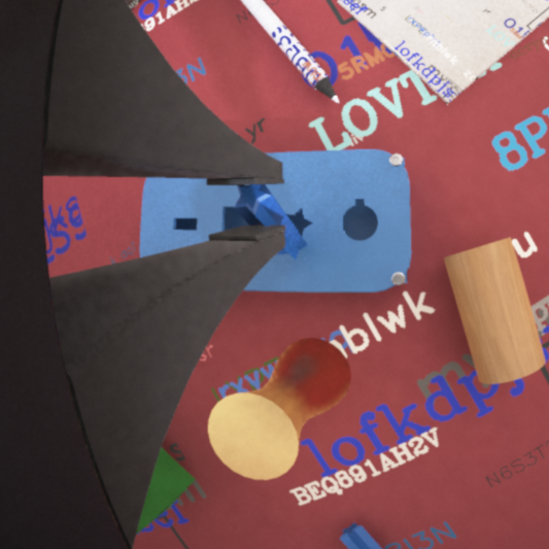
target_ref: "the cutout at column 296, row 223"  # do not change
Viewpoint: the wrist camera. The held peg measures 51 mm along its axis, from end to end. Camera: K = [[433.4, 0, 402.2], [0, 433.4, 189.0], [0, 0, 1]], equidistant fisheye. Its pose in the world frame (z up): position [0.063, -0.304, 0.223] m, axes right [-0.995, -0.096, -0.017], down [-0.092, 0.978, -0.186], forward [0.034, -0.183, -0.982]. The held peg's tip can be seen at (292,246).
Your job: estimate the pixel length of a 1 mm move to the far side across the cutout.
2.2

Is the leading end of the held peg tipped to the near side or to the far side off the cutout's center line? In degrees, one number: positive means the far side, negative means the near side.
-5

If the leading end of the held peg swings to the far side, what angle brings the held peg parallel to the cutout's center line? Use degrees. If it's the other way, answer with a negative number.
5

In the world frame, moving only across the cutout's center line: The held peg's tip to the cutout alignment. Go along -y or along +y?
-y

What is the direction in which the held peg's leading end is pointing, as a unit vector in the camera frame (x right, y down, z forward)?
[0.03, 0.43, 0.90]

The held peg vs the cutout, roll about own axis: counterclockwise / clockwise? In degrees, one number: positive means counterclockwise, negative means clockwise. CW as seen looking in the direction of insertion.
0

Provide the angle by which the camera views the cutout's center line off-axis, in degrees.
16

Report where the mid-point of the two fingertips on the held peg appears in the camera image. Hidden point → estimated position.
(264,204)

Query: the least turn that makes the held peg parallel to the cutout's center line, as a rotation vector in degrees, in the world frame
[-14, -2, 0]

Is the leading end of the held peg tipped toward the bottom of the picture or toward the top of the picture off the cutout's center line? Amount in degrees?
14 degrees down

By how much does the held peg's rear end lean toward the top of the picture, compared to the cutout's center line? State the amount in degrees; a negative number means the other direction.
14

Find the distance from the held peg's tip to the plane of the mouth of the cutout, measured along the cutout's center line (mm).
4.0

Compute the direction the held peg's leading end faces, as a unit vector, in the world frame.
[-0.04, 0.25, -0.97]

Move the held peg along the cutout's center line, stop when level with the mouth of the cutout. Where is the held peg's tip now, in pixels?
(295,246)

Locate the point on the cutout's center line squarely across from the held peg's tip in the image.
(294,222)
